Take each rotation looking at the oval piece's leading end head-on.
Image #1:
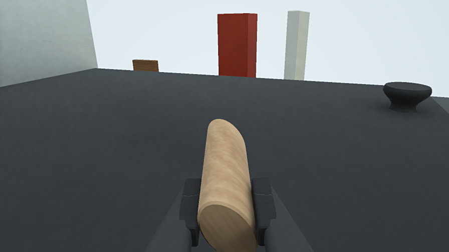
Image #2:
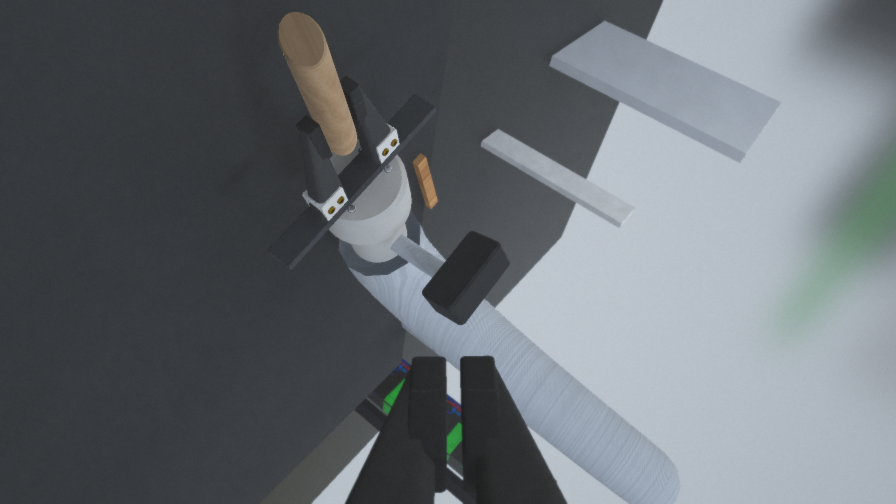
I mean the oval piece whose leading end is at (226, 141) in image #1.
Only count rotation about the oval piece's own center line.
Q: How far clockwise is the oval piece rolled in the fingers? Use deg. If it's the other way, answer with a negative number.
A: 27

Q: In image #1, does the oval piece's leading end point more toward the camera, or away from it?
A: Away
